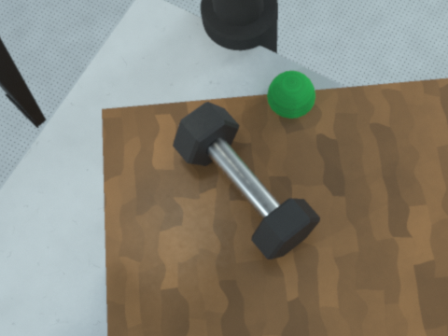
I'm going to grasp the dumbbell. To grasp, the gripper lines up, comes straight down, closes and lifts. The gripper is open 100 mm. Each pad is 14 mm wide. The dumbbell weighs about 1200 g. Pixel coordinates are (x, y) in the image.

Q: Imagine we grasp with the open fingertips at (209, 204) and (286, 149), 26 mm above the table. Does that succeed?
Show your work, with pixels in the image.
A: Way in: clear.
The fingers overlap it by 16 mm from their tips.
Width at the pads: 23 mm
Once gripped, the pads press on it head-on.
Weight: about 1200 g
Center of mass: (245, 180), 3 mm horizontally from the middle of where it's gripped
The pads can hold that.
Answer: Yes.
